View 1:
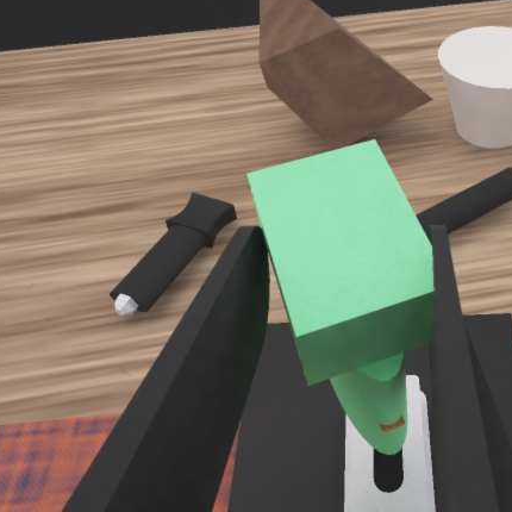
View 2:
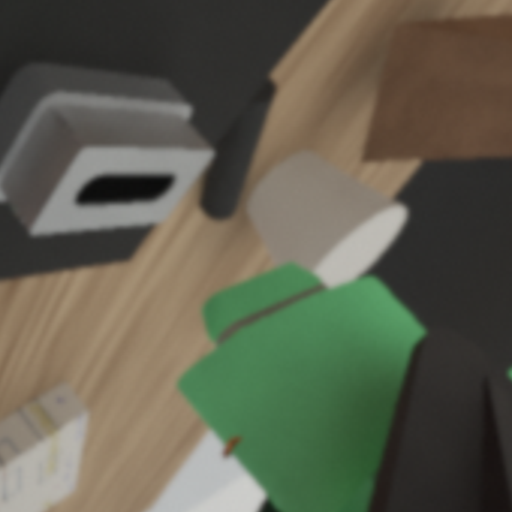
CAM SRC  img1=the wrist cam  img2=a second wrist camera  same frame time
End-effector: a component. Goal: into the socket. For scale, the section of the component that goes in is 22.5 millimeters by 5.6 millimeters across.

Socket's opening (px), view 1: (387, 440)
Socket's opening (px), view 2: (128, 189)
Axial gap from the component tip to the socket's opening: 26 mm
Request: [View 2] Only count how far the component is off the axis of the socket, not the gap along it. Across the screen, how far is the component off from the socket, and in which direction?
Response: 4 mm to the right
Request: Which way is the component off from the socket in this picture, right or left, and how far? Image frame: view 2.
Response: Right, 4 mm
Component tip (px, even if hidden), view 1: (361, 377)
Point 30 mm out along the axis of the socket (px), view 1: (384, 365)
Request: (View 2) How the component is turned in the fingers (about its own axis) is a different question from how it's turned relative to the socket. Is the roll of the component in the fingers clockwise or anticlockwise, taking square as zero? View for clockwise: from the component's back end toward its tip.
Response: Anticlockwise
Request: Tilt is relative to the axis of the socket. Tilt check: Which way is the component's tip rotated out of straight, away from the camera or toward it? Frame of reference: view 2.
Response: The tip is rotated 4° away from the camera.
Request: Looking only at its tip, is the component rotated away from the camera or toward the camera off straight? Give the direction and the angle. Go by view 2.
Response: Away from the camera, 4°
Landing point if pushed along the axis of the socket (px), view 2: (145, 165)
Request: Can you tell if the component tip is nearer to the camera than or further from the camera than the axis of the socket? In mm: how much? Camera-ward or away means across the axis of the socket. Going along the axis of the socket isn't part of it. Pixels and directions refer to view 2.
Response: 2 mm nearer
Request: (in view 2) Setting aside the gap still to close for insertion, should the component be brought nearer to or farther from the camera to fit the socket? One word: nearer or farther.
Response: farther
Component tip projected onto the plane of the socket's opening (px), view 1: (366, 441)
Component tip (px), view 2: (249, 286)
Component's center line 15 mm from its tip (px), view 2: (315, 362)
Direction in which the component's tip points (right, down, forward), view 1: [0.02, 0.73, 0.68]
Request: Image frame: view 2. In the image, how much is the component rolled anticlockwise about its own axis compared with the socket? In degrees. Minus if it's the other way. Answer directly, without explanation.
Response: 18
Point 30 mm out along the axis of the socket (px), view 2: (247, 330)
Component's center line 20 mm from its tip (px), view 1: (353, 322)
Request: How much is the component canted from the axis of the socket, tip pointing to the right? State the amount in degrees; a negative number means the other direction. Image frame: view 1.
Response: 1
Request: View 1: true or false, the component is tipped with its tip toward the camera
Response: false
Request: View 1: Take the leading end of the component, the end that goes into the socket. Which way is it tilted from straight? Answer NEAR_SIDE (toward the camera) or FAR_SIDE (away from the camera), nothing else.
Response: FAR_SIDE
